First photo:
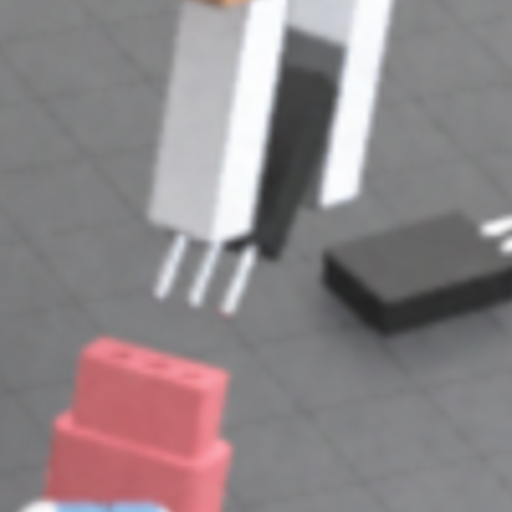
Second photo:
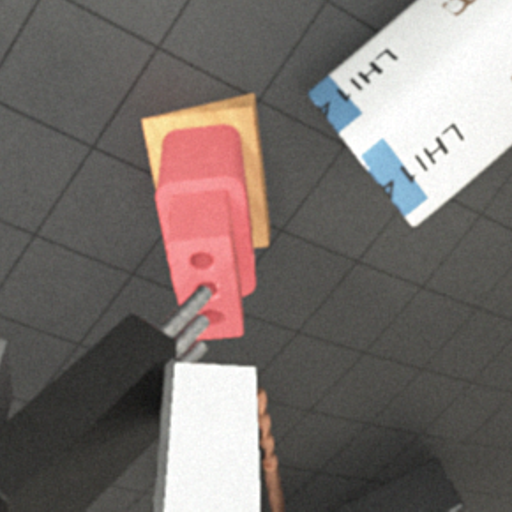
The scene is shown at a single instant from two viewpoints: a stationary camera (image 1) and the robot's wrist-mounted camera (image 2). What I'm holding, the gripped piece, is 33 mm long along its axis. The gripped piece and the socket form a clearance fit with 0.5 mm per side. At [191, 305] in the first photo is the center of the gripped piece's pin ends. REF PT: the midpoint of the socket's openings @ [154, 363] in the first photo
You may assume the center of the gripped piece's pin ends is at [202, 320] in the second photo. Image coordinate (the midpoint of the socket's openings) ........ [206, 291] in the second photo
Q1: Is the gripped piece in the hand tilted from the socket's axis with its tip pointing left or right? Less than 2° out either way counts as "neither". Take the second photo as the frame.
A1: Right
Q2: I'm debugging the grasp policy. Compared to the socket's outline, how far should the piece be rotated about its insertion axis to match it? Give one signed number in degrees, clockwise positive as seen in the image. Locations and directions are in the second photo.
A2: -12°
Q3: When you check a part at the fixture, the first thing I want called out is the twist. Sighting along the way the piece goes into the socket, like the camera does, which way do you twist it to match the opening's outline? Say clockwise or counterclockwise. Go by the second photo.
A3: counterclockwise
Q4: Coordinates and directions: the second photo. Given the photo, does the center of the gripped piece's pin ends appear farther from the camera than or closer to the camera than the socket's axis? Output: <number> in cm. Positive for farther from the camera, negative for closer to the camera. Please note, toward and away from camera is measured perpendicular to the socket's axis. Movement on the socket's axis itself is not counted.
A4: -0.4
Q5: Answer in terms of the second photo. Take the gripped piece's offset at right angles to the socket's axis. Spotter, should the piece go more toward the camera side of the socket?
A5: No
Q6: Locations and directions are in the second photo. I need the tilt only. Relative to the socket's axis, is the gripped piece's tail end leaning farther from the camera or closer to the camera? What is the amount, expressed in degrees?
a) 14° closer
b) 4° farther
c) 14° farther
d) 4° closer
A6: b
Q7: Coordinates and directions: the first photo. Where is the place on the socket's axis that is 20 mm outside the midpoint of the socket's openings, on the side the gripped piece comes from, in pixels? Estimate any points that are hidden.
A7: [178, 216]
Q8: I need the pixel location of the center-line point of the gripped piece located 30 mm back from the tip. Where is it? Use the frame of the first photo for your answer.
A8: [272, 92]
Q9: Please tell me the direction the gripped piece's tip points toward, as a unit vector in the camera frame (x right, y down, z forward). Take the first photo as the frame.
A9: [-0.35, 0.93, -0.07]
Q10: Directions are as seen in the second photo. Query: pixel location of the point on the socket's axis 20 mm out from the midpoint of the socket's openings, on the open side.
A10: [203, 413]
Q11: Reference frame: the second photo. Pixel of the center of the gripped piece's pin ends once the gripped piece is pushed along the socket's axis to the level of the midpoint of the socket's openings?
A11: [204, 270]
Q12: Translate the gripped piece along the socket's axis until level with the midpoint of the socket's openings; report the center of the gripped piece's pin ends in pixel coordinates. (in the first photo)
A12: [180, 371]
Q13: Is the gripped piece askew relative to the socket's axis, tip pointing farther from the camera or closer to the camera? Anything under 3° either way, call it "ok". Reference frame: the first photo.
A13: Closer
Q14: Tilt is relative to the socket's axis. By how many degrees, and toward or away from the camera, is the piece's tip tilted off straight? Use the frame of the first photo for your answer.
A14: 33 degrees, toward the camera.
